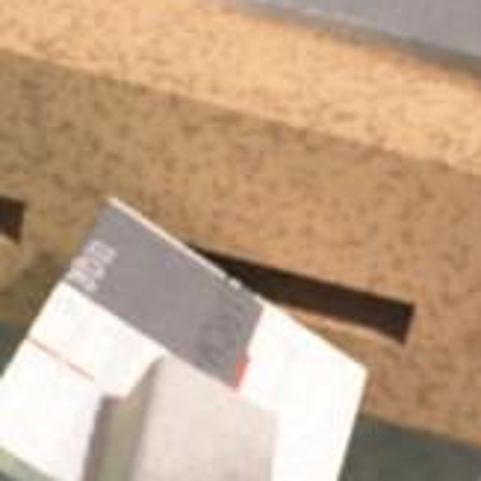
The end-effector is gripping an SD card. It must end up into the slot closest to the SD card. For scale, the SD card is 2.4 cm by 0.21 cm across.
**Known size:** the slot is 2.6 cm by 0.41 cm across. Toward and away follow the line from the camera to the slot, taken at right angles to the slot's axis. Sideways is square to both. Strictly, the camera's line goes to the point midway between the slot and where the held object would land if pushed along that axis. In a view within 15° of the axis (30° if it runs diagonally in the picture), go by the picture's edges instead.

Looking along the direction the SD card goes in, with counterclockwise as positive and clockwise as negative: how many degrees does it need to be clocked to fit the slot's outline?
22.8°
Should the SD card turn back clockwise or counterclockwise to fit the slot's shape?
counterclockwise
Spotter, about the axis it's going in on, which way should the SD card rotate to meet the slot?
Counterclockwise
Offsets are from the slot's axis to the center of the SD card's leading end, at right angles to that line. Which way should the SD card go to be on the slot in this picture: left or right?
right
